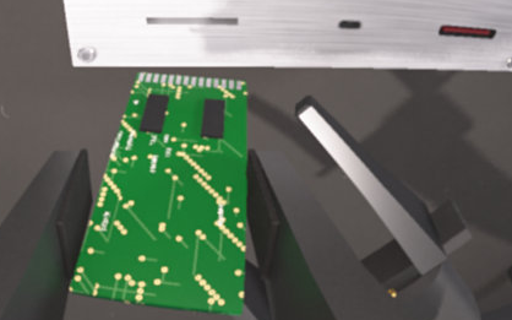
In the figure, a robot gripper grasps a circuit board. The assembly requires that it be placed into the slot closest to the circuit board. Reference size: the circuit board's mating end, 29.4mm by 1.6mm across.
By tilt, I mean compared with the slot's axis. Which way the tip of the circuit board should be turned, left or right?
It should be turned to the left.
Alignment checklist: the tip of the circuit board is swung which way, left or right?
right
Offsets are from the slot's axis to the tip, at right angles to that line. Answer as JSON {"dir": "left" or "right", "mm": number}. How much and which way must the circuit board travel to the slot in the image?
{"dir": "right", "mm": 1.8}
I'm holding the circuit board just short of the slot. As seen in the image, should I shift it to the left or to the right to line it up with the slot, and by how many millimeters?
To the right, 1.8 mm
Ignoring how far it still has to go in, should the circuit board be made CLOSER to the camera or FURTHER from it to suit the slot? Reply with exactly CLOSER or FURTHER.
CLOSER
